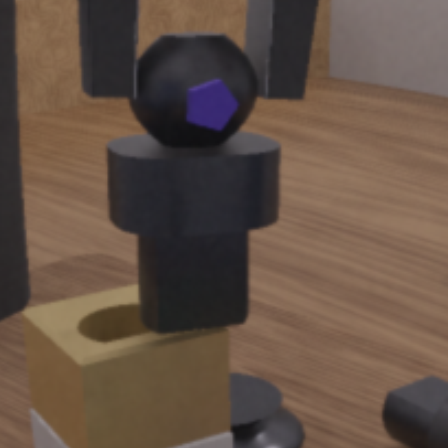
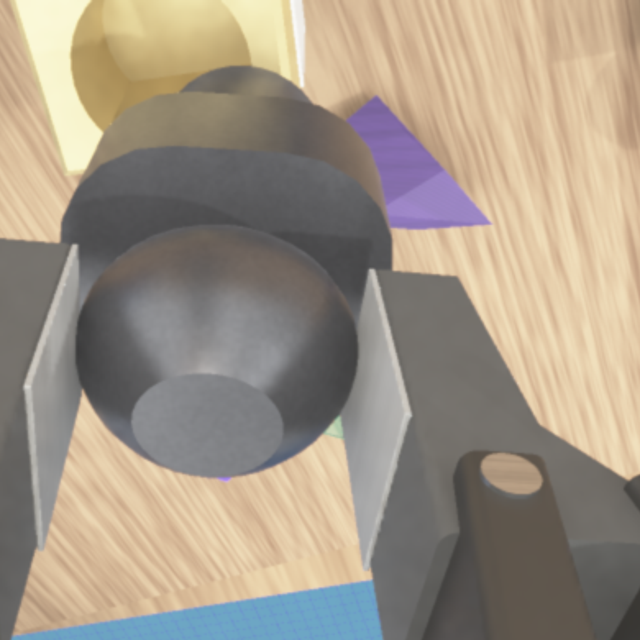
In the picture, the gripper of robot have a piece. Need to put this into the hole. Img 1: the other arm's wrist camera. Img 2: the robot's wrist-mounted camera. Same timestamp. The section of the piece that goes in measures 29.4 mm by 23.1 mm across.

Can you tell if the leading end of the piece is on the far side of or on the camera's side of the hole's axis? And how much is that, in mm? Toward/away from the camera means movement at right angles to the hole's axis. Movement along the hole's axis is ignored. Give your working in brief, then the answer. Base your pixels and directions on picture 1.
Picture 1: tip at (194, 319), hole at (132, 322)
Picture 2: tip at (242, 149), hole at (161, 72)
Let g be the gap along the axis, d the offset away from picture 1's camera, and s the offset to the right in picture 1
s ≈ 16.8 mm
In picture 1 it looks 0.0 mm out along the axis: 0.93 g + 0.36 d - 0.01 s = 0.0
In picture 2 it looks 5.1 mm out along the axis: 0.33 g - 0.93 d - 0.17 s = 5.1
Solving: g = 3.1 mm, d = -7.5 mm
Answer: Camera's side, 7.5 mm
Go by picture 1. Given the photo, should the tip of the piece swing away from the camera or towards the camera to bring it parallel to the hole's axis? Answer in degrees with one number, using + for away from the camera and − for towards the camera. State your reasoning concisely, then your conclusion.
If it were straight, the piece would be seen about 69° from end-on
It's seen about 70° from end-on
Its tail end leans 70 - 69 = 1° away from the camera, so its tip points towards the camera
Answer: 1
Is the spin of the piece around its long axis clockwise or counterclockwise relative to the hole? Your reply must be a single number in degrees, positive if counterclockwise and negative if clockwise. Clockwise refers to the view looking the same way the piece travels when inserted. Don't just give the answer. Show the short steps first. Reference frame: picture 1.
Across its tip, its midline runs from (144, 325) to (242, 313)
Matched to the hole, that would run from (147, 329) to (238, 310)
So it's rolled about 12° clockwise
Answer: -12
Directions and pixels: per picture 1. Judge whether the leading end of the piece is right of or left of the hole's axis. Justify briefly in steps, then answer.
Tip at (194, 319), hole at (132, 322)
Gap along the axis ≈ 3.1 mm
Pushed straight in, it lands at (194, 330)
Its miss has a component of 61.4 px right
Scale that way ≈ 3.64 px/mm
Offset = 61.4 / 3.64 = 16.9 mm
Answer: Right
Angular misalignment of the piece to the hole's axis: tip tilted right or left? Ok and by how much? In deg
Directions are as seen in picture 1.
Left, 1 deg
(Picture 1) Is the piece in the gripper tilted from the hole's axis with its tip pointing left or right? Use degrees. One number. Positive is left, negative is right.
1
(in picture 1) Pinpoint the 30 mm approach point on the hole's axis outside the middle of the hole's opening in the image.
(127, 218)
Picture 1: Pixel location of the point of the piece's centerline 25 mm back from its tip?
(193, 229)
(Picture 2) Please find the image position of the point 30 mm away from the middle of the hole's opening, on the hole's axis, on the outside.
(131, 139)
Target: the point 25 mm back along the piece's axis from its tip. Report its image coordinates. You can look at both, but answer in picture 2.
(234, 212)
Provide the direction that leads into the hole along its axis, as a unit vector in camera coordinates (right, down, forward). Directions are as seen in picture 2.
[0.06, -0.62, 0.78]
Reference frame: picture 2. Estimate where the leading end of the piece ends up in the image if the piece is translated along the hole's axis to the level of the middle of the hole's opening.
(243, 142)
